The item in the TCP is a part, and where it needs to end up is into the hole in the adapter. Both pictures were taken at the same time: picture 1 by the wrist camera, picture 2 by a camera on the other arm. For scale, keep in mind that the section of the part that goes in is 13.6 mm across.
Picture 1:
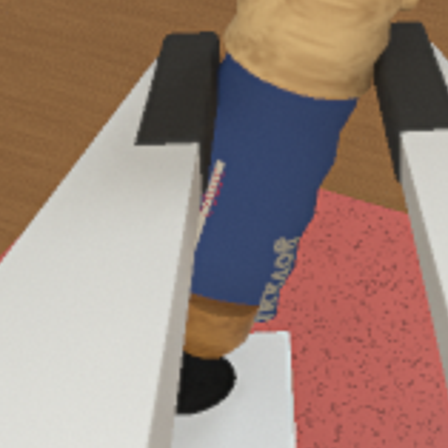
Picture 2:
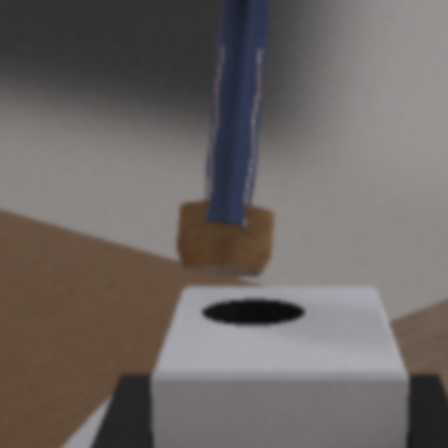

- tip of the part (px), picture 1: [201, 330]
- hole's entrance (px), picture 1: [185, 381]
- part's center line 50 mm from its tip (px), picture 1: [305, 38]
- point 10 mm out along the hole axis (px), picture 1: [180, 322]
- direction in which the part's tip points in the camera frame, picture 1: [-0.31, 0.88, 0.35]
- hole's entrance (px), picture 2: [253, 311]
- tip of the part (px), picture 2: [222, 271]
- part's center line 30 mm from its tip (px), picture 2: [240, 64]
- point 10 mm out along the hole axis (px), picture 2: [252, 242]
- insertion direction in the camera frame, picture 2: [0.00, 0.96, 0.29]
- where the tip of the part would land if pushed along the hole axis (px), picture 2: [222, 307]
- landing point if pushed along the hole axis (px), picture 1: [204, 360]
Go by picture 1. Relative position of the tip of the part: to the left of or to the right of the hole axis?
right
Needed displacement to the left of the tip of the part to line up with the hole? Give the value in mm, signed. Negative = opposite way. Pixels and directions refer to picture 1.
+3
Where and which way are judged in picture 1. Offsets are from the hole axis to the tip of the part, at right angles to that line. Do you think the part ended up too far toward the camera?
No
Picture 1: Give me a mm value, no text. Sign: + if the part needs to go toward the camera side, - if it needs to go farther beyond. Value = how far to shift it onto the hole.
4
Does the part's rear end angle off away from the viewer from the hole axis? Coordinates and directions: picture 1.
no
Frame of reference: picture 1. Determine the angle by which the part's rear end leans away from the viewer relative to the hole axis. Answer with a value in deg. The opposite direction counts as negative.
-8
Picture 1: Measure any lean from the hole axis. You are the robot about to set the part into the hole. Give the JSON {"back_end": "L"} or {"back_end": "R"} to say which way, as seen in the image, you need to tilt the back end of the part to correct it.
{"back_end": "L"}
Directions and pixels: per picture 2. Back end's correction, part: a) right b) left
b
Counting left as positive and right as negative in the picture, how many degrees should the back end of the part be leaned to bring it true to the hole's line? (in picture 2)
6°
